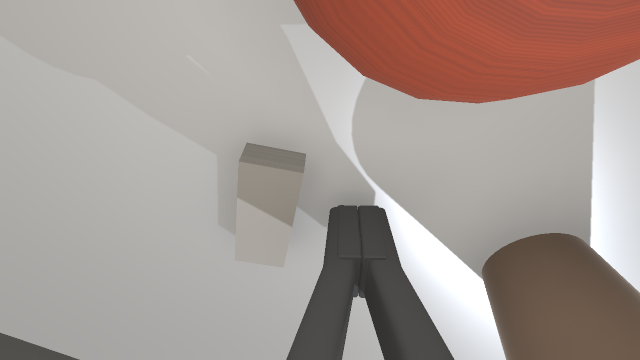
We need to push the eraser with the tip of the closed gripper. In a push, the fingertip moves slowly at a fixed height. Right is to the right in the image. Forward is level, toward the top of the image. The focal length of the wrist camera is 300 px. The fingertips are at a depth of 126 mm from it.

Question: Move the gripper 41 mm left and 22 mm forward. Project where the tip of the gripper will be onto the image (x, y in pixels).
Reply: (253, 183)

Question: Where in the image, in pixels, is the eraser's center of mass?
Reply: (267, 211)

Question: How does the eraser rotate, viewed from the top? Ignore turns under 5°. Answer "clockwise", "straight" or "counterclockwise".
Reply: counterclockwise

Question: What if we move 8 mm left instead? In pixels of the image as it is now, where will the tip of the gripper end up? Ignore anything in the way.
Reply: (337, 226)
